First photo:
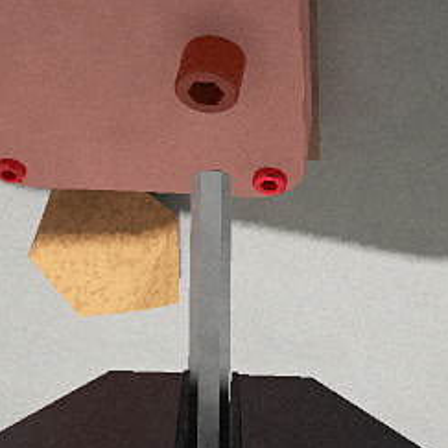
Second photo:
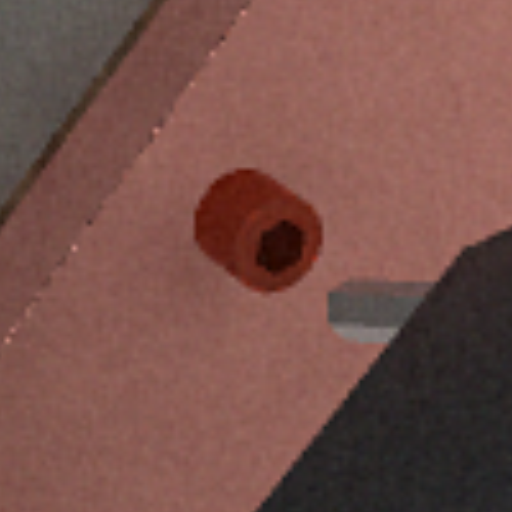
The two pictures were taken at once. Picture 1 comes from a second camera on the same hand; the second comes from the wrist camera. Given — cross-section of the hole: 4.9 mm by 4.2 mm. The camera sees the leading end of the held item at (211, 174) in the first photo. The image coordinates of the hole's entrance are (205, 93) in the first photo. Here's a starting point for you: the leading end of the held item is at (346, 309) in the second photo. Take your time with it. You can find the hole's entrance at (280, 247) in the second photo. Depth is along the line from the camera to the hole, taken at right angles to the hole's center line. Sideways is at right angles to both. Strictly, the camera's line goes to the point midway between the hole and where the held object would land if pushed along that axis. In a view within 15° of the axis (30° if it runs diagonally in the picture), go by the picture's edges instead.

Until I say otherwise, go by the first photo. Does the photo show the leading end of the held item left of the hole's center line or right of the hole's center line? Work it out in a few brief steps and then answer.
Tip at (211, 174), hole at (205, 93)
Gap along the axis ≈ 13.8 mm
Pushed straight in, it lands at (229, 90)
Its miss has a component of 22.3 px right
Scale that way ≈ 8.01 px/mm
Offset = 22.3 / 8.01 = 2.8 mm
Answer: Right

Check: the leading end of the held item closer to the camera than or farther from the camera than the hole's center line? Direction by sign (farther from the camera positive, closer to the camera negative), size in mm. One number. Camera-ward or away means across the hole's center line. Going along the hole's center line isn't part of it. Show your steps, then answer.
The first photo: tip at (211, 174), hole at (205, 93)
The second photo: tip at (346, 309), hole at (280, 247)
Let g be the gap along the axis, d the offset away from the first photo's camera, and s the offset to the right in the first photo
s ≈ 2.8 mm
In the first photo it looks 9.0 mm out along the axis: 0.73 g + 0.68 d - 0.01 s = 9.0
In the second photo it looks 0.9 mm across the axis (down is positive): -0.97 d - 0.23 s = 0.9
Solving: g = 13.8 mm, d = -1.6 mm
Answer: -1.6

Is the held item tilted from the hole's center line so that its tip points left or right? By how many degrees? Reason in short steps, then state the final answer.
Tip at (211, 174)
20 mm back along its center line: (209, 345)
If it were straight, that would be at (180, 324)
The difference has a component of 34.5 px right
At about 9.29 px/mm, that's 34.5 / 9.29 = 3.7 mm
Its tail end leans asin(3.7 / 20) = 11° that way, so its tip points left
Answer: Left, 11°

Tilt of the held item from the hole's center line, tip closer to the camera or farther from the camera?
Closer

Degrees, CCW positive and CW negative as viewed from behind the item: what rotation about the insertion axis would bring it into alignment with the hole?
7°
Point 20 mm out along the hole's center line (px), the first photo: (176, 219)
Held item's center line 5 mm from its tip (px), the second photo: (391, 312)
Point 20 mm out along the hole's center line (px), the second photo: (426, 352)
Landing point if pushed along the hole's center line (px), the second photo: (249, 238)

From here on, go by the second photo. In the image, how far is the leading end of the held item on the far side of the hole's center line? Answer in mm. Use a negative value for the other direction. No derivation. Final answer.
-3.1

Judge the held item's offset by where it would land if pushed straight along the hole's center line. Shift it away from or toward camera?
Away
